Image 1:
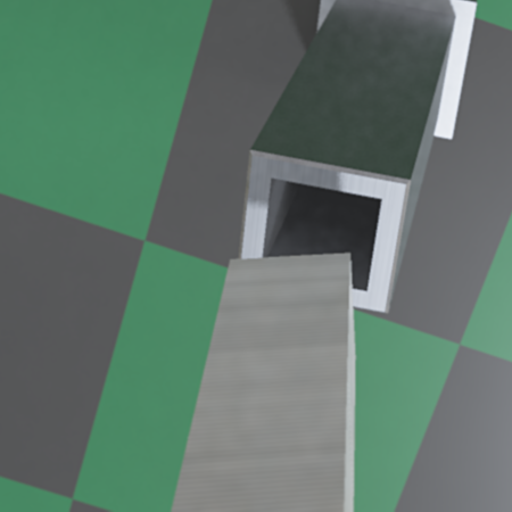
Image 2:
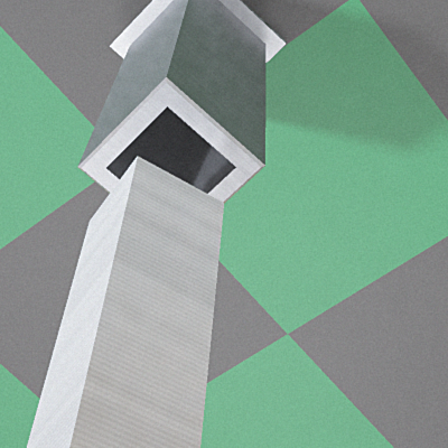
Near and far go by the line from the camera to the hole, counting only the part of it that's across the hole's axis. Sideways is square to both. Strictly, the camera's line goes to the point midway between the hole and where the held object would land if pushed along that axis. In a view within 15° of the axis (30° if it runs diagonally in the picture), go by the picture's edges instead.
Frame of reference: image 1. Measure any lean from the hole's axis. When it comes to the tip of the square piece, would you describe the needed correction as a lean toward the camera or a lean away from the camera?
Toward
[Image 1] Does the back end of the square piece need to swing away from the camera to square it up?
Yes
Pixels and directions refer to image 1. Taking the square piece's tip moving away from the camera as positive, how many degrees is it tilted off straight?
8.3°
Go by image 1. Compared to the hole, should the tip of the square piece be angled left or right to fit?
Right.
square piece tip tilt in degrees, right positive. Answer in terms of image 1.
-7.2
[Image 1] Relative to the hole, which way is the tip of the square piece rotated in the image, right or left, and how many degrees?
Left, 7.2 degrees
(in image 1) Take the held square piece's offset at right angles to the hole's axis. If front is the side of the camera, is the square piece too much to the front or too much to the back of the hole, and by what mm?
Too much to the back, 0.7 mm.
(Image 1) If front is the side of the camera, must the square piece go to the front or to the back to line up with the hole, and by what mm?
To the front, 0.7 mm.
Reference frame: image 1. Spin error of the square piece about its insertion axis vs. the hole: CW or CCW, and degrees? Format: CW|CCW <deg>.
CCW 10.3
